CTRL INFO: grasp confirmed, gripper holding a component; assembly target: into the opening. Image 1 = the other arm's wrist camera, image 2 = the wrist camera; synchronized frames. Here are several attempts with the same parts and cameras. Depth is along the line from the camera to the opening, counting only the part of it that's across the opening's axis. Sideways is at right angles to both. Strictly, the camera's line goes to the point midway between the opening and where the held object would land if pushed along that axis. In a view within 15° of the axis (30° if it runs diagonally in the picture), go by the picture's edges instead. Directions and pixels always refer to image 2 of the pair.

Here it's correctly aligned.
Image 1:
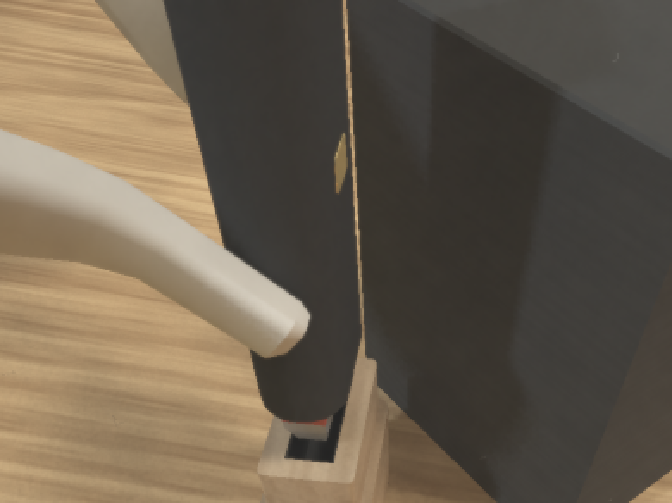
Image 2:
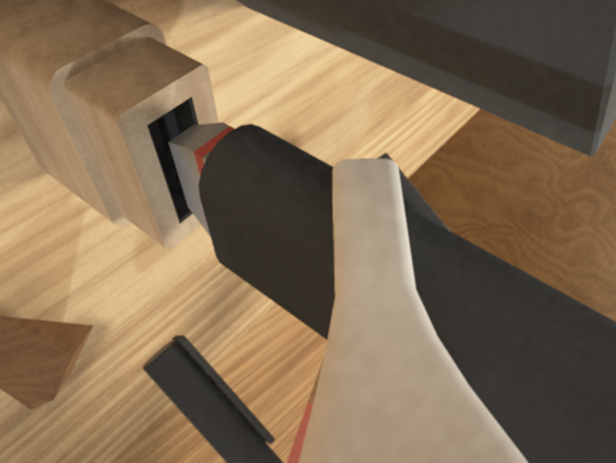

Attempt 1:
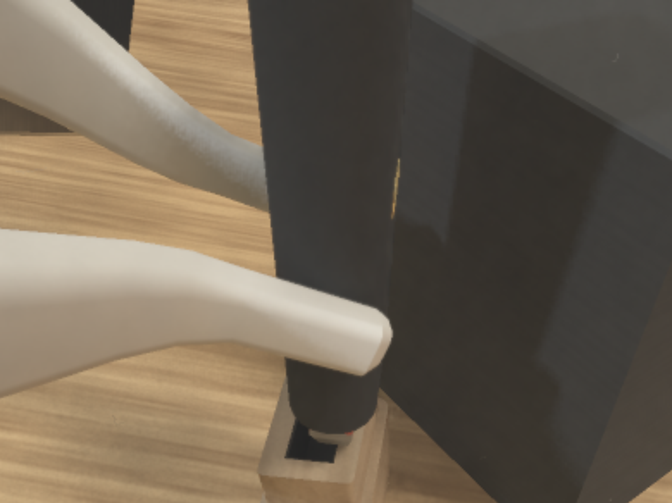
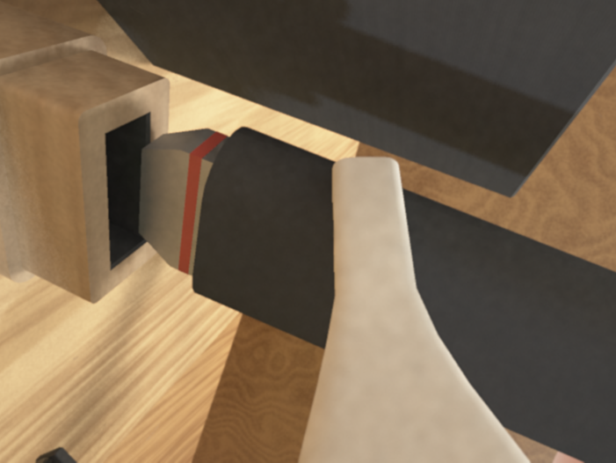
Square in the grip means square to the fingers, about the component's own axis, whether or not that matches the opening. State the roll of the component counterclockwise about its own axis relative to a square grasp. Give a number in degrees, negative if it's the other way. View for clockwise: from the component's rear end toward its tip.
-15
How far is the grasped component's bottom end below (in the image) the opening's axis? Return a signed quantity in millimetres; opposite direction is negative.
-2
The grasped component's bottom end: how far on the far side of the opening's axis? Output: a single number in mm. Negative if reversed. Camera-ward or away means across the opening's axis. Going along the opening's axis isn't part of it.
2
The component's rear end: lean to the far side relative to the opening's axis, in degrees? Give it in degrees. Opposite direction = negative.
6

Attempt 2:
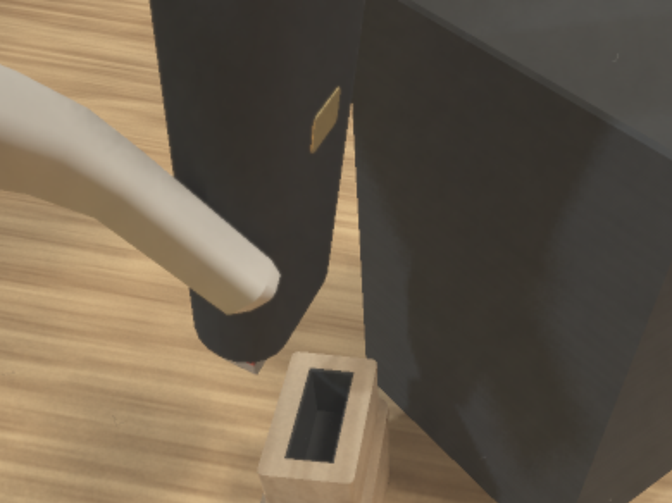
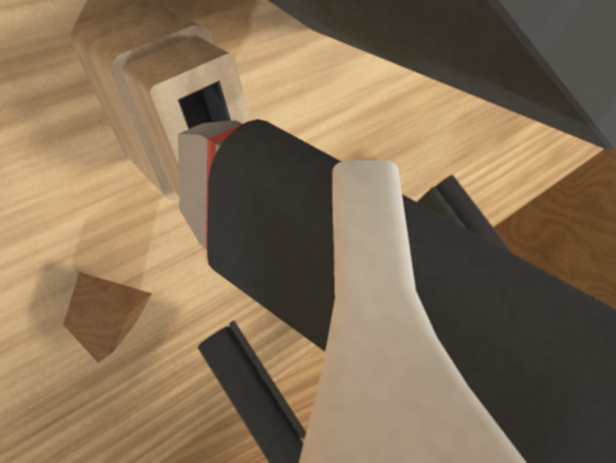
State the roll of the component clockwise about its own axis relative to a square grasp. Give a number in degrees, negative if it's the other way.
14
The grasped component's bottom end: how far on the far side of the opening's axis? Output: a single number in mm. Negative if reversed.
-9
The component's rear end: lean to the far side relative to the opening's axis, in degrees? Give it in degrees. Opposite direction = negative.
15

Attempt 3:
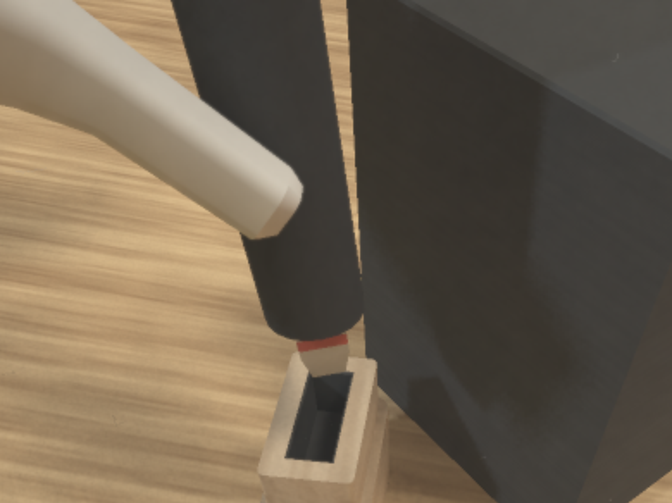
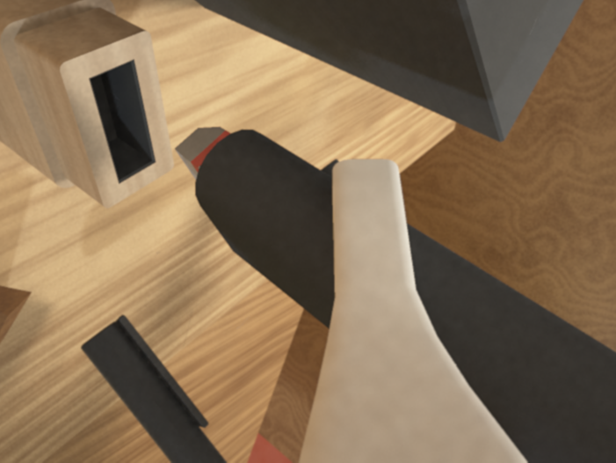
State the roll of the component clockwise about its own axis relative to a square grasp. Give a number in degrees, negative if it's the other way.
-13
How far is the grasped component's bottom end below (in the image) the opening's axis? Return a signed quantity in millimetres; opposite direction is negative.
-1
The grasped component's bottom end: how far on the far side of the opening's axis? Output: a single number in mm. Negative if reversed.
2
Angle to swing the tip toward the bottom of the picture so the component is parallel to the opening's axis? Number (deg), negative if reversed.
3
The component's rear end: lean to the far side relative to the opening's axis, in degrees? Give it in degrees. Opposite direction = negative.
-5
